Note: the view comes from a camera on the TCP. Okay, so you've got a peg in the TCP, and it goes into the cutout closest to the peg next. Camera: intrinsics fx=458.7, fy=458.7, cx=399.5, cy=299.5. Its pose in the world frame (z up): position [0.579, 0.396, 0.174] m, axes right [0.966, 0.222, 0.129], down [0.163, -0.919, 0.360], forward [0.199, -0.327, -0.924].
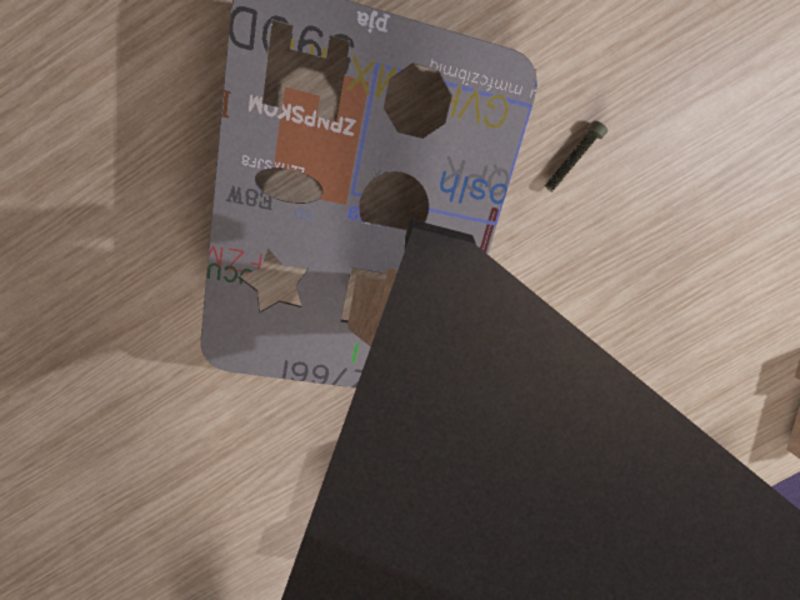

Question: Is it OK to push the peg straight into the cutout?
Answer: Not yet. Swing the peg's back end 14° to the left and 11° away from the viewer, pivoting on its tip. Shift the peg 1.0 mm to the left and 0.7 mm toward the viewer. Then guide it straight in.
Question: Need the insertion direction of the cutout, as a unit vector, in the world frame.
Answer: [0.00, 0.00, -1.00]
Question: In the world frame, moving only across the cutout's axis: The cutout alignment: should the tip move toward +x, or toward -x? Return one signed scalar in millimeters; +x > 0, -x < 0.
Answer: -1.2
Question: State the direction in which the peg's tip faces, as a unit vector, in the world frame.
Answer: [-0.15, -0.27, -0.95]
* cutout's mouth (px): [374, 299]
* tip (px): [377, 305]
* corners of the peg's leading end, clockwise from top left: [356, 273], [407, 282], [398, 334], [347, 328]
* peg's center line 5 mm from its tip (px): [381, 306]
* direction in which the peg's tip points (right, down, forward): [-0.33, -0.12, 0.94]
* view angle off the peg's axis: 18°
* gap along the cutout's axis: 4.5 mm
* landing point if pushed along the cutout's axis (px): [376, 300]
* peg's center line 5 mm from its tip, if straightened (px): [379, 310]
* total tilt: 18°
